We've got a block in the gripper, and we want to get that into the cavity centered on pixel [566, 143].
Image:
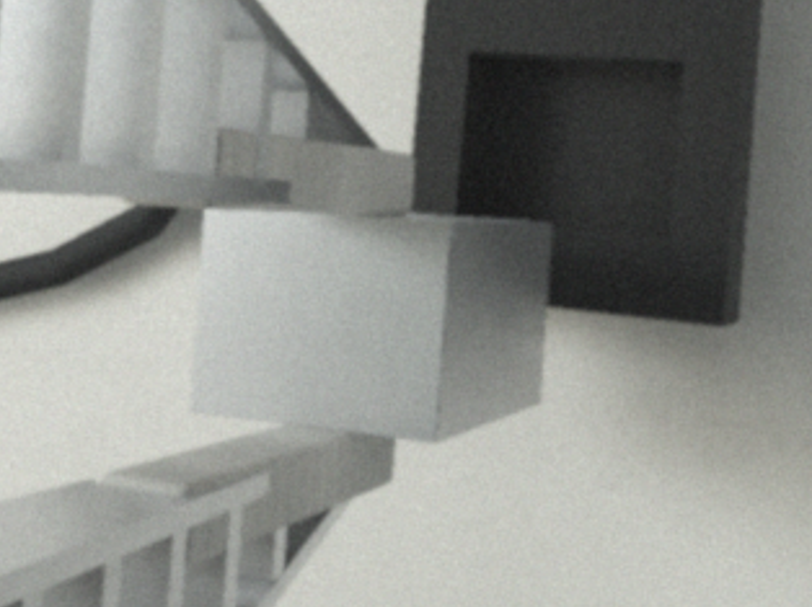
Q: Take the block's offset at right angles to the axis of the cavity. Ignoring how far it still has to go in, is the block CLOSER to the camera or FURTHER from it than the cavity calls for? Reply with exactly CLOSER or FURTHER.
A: FURTHER

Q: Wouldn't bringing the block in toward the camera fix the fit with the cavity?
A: Yes

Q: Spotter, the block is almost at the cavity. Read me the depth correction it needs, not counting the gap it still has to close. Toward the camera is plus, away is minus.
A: +11.7 mm

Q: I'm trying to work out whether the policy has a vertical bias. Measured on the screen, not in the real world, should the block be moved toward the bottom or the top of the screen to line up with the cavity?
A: Top

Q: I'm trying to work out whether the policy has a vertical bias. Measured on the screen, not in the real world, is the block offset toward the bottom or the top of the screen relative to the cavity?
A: Bottom

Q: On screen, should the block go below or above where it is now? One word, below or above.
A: above
